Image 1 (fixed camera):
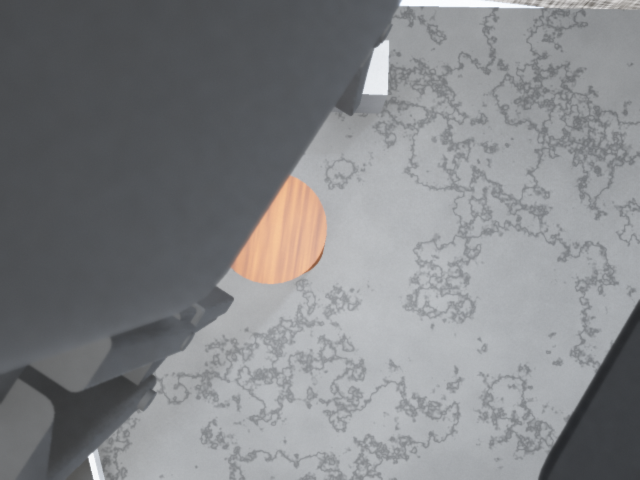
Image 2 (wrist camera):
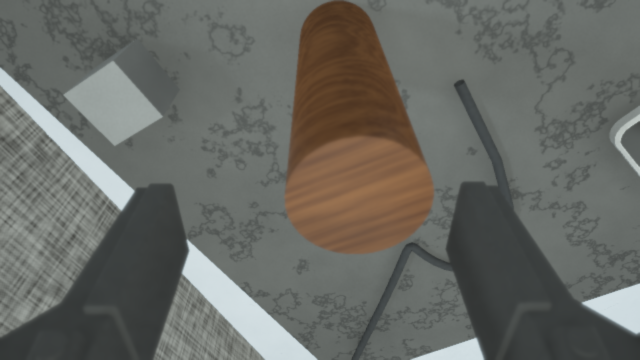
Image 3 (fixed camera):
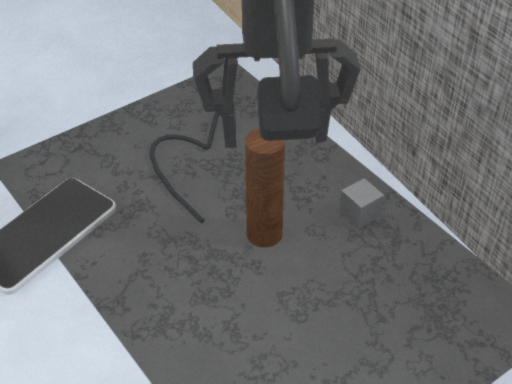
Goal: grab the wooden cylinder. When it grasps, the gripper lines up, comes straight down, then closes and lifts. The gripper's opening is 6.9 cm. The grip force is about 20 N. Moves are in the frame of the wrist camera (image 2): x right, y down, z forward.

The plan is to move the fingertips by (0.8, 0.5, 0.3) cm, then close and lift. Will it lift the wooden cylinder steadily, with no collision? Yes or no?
Yes

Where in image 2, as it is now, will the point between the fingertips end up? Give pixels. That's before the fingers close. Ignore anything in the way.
(349, 234)

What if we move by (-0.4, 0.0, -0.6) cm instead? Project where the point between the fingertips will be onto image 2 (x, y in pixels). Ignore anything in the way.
(300, 220)

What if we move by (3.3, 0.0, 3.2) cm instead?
(419, 209)

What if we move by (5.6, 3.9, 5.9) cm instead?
(461, 304)

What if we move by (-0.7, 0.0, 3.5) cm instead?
(298, 208)

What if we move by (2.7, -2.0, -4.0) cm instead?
(478, 119)

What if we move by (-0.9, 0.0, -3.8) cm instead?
(259, 238)
